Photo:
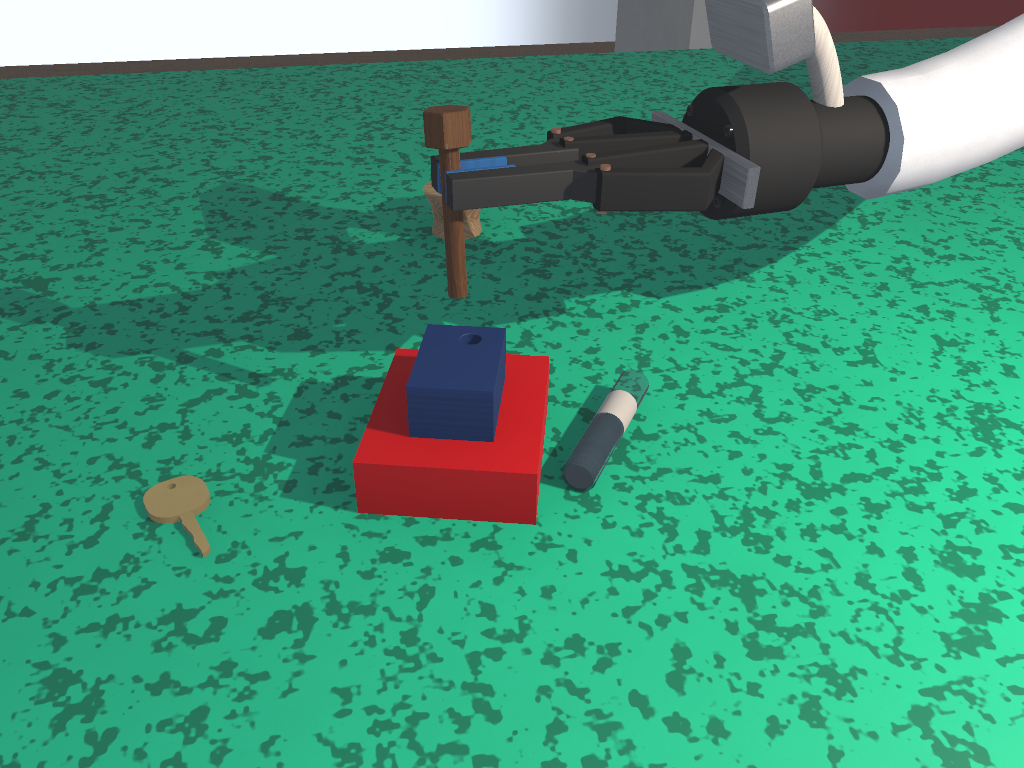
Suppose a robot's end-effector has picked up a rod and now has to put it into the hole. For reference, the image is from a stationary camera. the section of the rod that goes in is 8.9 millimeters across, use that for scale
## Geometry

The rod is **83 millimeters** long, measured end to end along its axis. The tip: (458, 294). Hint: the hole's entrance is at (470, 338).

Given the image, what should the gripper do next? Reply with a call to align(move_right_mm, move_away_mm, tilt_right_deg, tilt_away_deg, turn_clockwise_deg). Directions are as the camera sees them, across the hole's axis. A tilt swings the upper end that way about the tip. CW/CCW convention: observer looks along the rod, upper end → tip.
align(5.5, 1.4, 2, -6, 0)
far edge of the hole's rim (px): (470, 333)
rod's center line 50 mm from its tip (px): (451, 186)
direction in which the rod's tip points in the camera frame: [0.03, 0.89, 0.45]
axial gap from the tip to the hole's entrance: 24 mm
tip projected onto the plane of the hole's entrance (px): (459, 340)
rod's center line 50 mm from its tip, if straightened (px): (455, 190)
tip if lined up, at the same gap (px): (469, 293)
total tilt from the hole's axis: 6°
